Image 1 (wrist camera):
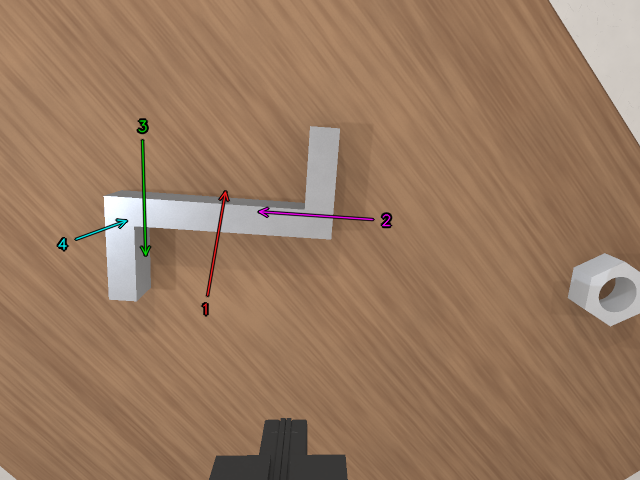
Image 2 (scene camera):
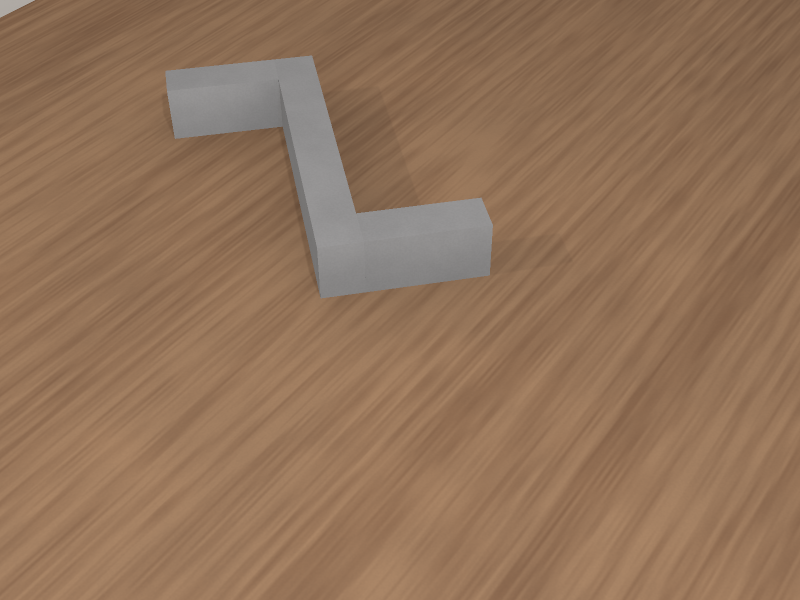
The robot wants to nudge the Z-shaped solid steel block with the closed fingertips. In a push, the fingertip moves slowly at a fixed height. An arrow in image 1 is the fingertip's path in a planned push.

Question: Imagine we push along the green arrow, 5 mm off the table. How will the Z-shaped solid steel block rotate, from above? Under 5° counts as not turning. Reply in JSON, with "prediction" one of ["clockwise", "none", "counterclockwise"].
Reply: {"prediction": "counterclockwise"}
